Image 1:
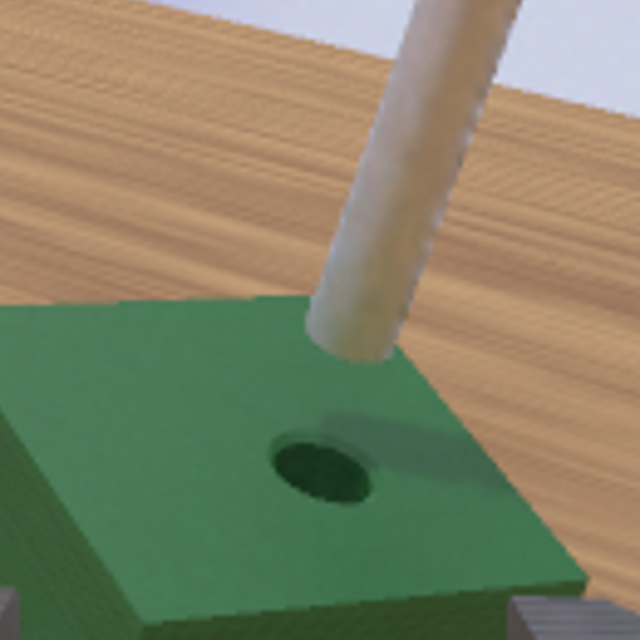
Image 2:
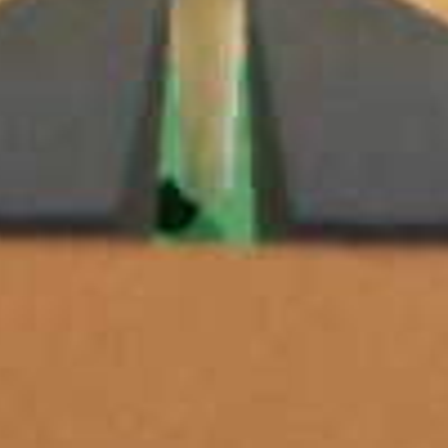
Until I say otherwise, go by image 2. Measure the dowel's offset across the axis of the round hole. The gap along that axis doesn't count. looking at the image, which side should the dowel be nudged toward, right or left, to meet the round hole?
left

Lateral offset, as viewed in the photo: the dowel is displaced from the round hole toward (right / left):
Right

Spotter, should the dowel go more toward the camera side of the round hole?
No

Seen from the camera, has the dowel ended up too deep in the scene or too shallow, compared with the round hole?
Too shallow

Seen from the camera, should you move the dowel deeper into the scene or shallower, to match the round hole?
Deeper
